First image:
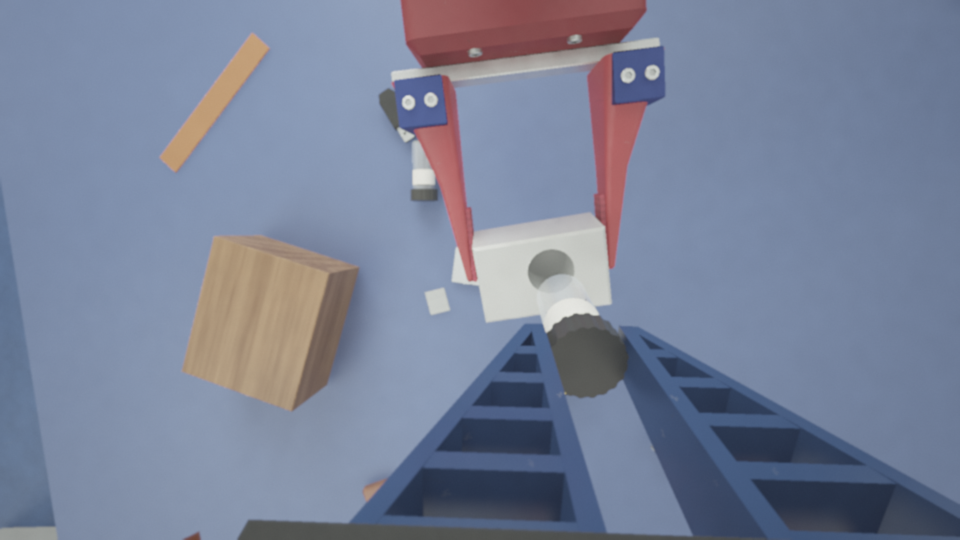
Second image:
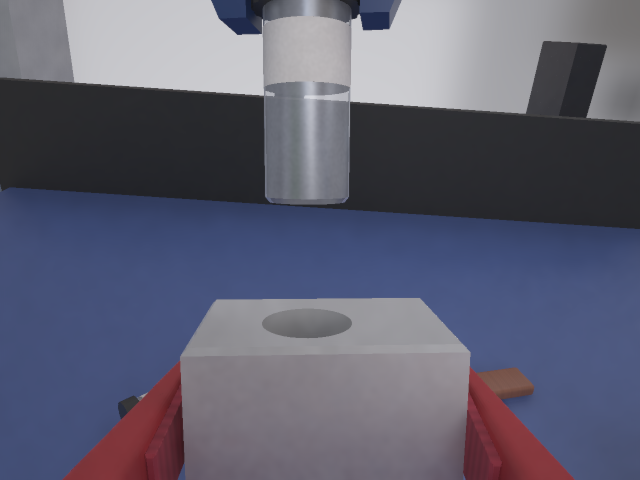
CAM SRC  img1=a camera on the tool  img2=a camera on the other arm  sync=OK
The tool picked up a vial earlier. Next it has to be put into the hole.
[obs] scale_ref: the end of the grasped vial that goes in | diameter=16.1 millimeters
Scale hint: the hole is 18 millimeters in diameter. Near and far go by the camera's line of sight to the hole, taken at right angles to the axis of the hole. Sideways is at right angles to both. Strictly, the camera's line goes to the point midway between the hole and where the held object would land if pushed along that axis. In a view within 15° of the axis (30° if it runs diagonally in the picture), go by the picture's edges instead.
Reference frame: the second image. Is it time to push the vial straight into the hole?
Yes. It's lined up and straight, so push it straight in.
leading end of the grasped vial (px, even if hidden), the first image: [560, 296]
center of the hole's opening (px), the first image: [551, 271]
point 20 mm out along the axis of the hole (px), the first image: [558, 291]
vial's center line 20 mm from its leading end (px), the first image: [571, 322]
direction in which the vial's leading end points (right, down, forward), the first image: [0.03, -0.32, 0.95]
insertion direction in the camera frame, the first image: [0.03, -0.32, 0.95]
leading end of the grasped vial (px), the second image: [307, 201]
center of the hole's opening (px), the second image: [307, 322]
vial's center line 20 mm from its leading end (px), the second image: [307, 94]
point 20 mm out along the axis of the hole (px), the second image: [307, 222]
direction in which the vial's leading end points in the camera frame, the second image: [0.00, 0.99, 0.15]
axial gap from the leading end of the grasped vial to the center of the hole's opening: 24 mm
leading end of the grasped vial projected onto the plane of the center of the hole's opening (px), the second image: [307, 322]
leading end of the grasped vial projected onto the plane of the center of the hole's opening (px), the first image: [551, 271]
